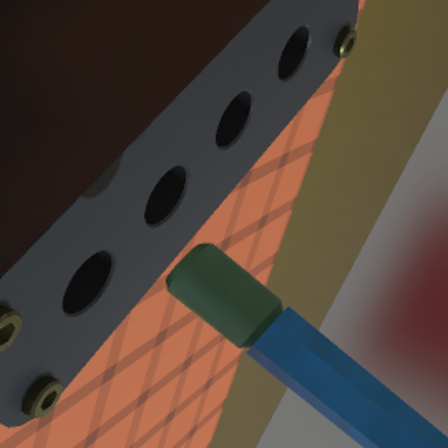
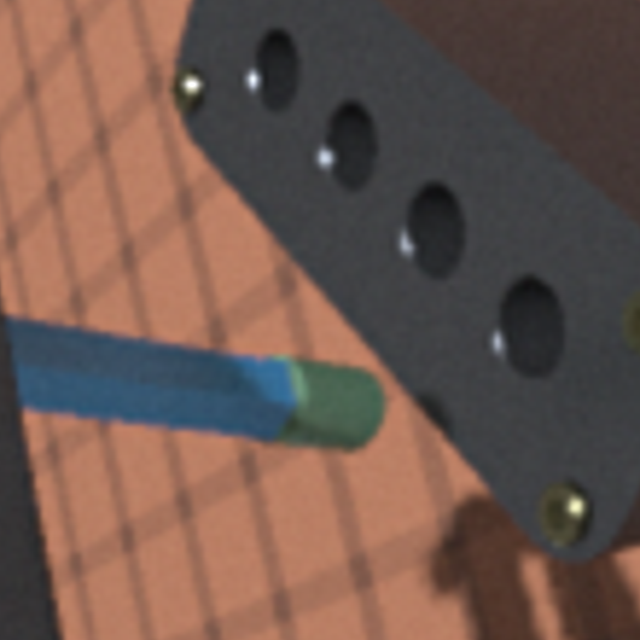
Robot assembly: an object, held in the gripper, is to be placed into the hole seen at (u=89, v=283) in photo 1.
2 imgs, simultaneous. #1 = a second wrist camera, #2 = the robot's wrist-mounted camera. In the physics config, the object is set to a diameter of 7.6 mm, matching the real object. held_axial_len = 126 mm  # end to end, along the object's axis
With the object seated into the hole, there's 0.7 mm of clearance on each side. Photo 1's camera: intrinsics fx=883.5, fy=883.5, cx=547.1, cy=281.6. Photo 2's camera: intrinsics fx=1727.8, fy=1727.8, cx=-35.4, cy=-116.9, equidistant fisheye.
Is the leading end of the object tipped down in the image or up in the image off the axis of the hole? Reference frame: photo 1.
Up

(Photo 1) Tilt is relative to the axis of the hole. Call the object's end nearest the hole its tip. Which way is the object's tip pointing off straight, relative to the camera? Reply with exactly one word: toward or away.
toward

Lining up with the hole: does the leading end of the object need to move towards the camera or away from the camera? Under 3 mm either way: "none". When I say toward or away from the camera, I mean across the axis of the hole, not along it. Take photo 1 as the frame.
Away

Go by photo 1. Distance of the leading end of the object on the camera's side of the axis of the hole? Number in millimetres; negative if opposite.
+8
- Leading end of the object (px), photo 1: [183, 261]
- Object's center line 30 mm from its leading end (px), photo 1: [377, 419]
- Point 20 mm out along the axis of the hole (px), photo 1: [229, 356]
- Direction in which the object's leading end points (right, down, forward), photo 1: [-0.73, -0.65, -0.20]
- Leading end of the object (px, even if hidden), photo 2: [359, 410]
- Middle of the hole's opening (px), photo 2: [528, 328]
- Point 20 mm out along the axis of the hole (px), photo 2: [340, 351]
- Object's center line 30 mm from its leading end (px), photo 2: [106, 375]
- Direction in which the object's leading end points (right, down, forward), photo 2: [0.79, 0.29, 0.55]
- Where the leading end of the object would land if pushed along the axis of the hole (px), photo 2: [464, 395]
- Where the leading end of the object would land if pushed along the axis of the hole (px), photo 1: [95, 215]

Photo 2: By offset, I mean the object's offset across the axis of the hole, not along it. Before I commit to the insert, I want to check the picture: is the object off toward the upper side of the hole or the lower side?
It's off toward the lower side in the picture.

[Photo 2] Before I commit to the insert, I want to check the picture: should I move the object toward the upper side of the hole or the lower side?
Move it toward the upper side in the picture.
